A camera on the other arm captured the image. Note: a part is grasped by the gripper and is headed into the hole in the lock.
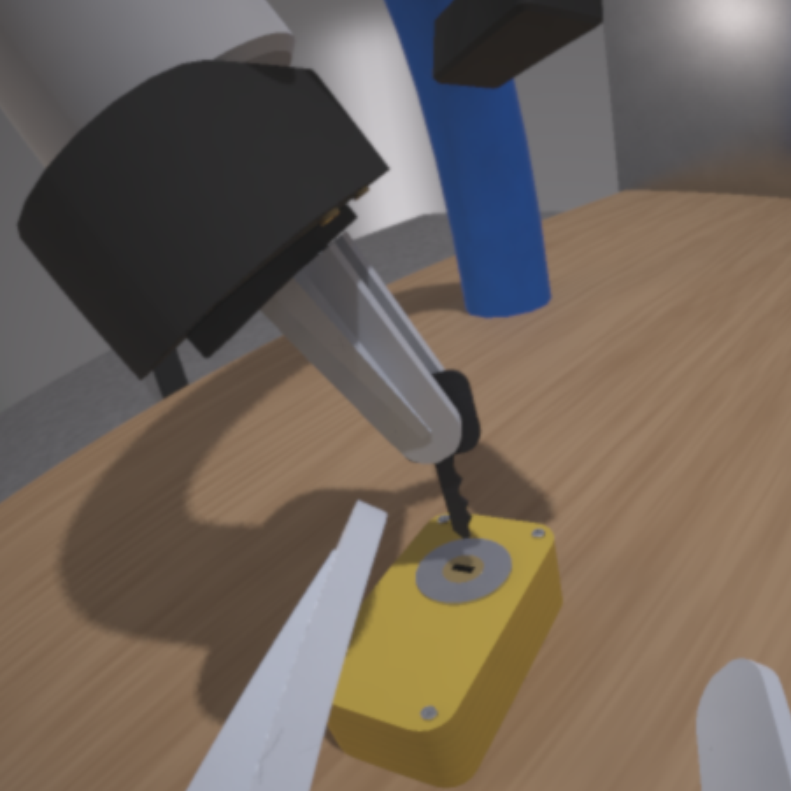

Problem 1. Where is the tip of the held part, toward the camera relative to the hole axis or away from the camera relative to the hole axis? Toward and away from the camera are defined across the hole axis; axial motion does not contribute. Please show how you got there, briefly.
Tip at [467, 536], hole at [463, 568]
Gap along the axis ≈ 12.4 mm
Pushed straight in, it lands at [475, 570]
Its miss has a component of 5.2 px toward the camera
Scale that way ≈ 2.2 px/mm
Offset = 5.2 / 2.2 = 2.4 mm
Final answer: toward
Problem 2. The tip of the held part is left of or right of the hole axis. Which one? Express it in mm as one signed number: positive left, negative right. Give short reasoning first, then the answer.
Tip at [467, 536], hole at [463, 568]
Gap along the axis ≈ 12.4 mm
Pushed straight in, it lands at [475, 570]
Its miss has a component of 11.5 px right
Scale that way ≈ 3.49 px/mm
Offset = 11.5 / 3.49 = 3.3 mm
Final answer: -3.3
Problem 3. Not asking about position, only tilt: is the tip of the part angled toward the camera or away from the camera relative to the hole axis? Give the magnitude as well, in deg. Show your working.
If it were straight, the part would be seen about 54° from end-on
It's seen about 71° from end-on
Its tail end leans 71 - 54 = 17° away from the camera, so its tip points toward the camera
Final answer: toward, 17 degrees
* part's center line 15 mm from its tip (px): [453, 485]
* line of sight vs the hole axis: 51 degrees
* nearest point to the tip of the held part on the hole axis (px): [454, 534]
